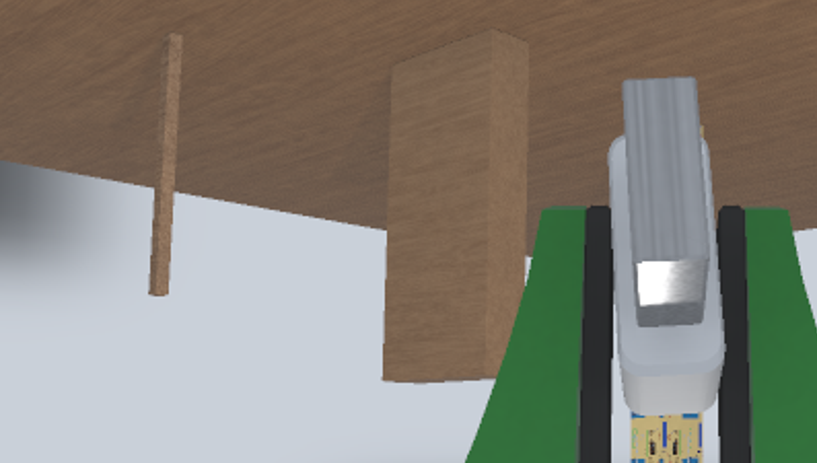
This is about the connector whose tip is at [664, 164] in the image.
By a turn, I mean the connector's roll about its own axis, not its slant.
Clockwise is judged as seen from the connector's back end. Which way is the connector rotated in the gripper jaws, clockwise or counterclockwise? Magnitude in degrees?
clockwise, 4°
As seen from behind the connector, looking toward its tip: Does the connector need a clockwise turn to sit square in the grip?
no
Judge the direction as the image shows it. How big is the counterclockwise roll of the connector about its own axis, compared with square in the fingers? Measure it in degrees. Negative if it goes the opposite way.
4
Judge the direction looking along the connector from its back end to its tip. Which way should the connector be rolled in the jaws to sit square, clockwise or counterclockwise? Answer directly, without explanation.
counterclockwise
